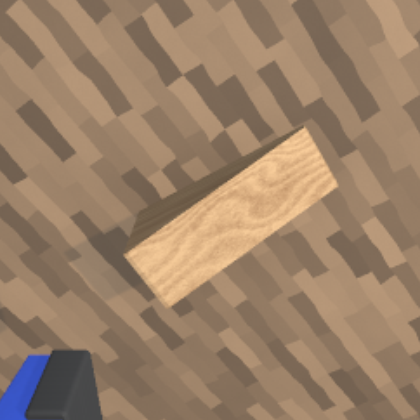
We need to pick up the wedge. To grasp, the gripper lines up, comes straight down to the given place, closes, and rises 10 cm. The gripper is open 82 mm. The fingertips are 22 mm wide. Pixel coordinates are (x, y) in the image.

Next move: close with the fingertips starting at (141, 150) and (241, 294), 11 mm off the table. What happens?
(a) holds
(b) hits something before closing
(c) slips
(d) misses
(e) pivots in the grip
a
